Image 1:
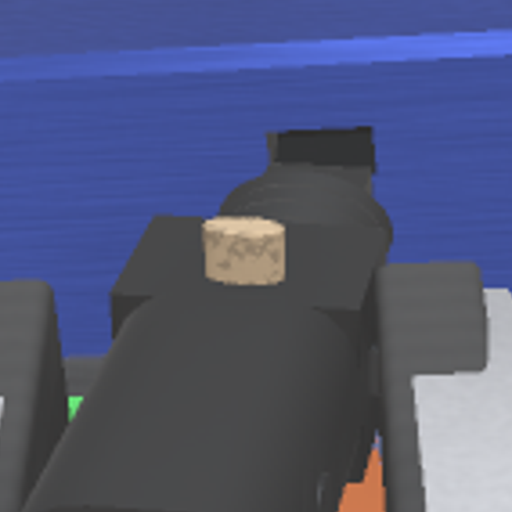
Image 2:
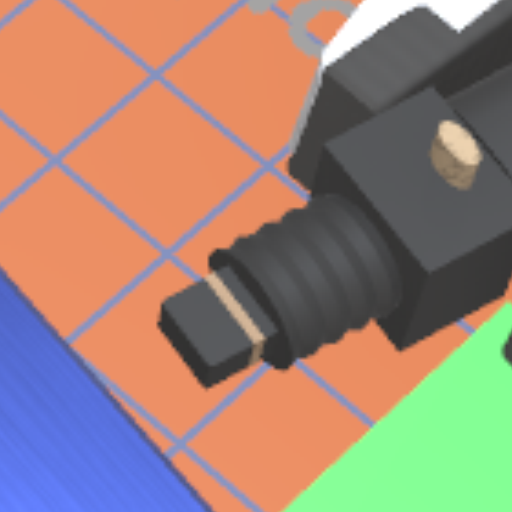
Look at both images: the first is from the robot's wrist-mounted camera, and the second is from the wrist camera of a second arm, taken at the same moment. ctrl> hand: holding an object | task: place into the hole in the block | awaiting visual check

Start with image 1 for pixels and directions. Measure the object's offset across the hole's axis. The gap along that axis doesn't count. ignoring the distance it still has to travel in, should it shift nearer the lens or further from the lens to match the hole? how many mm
further from the lens, 3.4 mm

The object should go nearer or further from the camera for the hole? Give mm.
Further, 3.4 mm.

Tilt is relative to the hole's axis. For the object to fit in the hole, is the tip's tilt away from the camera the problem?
Yes

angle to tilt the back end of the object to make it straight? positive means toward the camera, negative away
-5°

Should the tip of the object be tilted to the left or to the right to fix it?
The tip should be tilted to the left.

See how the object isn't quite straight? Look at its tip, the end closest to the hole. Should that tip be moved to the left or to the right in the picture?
Left

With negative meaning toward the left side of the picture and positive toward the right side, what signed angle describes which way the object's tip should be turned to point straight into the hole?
-8°
